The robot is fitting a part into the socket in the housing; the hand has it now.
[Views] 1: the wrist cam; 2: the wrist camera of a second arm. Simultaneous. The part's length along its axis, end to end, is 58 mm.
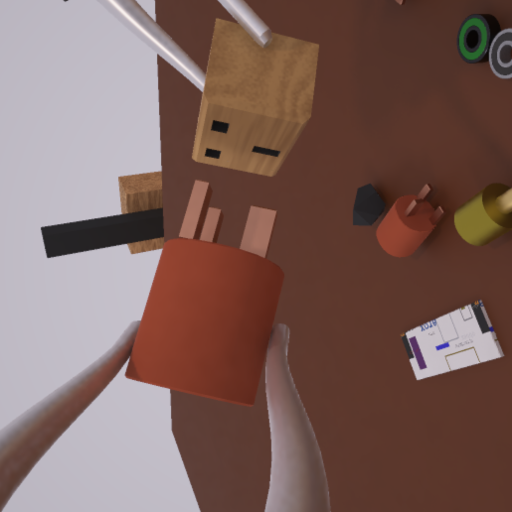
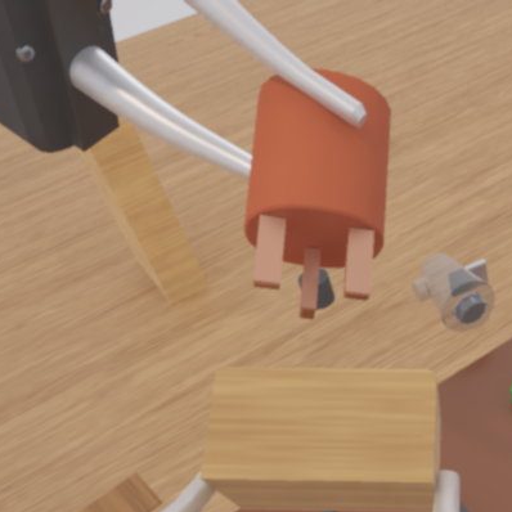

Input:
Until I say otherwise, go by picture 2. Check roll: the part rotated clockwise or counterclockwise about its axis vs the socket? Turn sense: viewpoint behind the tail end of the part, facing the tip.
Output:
counterclockwise

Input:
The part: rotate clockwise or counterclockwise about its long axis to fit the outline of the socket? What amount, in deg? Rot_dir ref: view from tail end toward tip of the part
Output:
16 degrees clockwise

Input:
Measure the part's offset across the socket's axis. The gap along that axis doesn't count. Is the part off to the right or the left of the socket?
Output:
It's off to the left.

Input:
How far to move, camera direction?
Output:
2.7 mm toward the camera.

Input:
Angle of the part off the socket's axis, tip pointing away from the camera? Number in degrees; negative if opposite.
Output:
7

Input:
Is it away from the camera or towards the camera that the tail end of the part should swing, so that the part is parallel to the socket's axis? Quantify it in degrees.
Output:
7 degrees away
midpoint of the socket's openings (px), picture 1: (244, 146)
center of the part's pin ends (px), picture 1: (241, 204)
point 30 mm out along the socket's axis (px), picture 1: (232, 232)
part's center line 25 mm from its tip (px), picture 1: (220, 281)
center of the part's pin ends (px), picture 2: (309, 305)
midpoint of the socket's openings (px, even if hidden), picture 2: (344, 391)
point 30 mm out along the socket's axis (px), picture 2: (353, 283)
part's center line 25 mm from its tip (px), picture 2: (316, 217)
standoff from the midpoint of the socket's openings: 23.8 mm
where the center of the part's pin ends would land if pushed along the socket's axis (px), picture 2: (300, 391)
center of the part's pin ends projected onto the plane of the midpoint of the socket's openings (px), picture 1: (251, 133)
